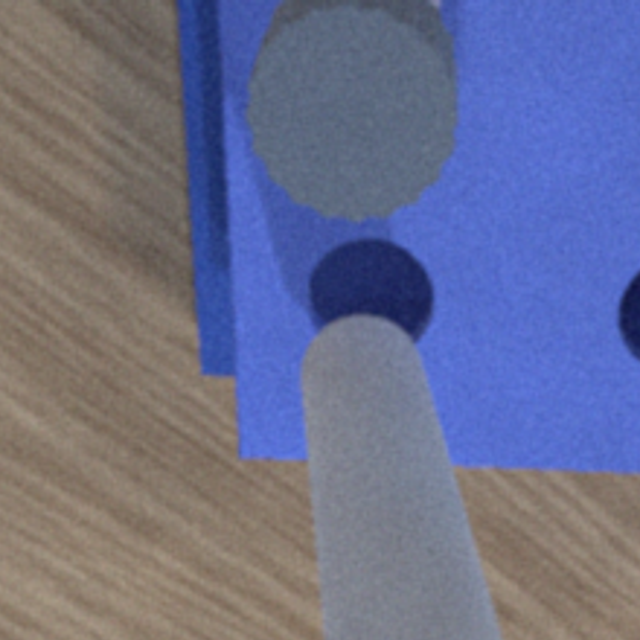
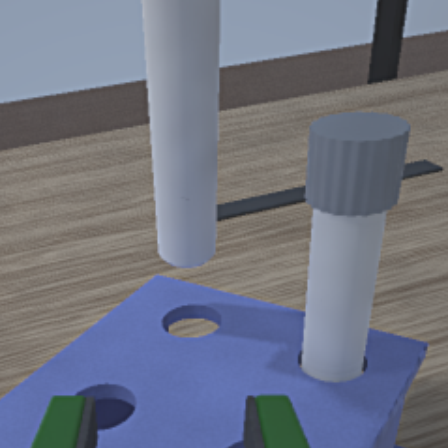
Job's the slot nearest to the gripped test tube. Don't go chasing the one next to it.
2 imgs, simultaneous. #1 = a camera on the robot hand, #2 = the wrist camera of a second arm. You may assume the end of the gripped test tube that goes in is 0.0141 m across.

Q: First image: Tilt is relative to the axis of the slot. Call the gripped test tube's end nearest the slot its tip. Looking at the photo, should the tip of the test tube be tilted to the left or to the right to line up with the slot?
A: To the right.
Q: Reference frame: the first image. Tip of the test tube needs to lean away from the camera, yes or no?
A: No
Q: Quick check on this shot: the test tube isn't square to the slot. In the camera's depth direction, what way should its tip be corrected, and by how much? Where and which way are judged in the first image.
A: Toward the camera, 7°
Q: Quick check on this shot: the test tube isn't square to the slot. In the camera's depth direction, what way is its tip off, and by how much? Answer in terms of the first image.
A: Away from the camera, 7°
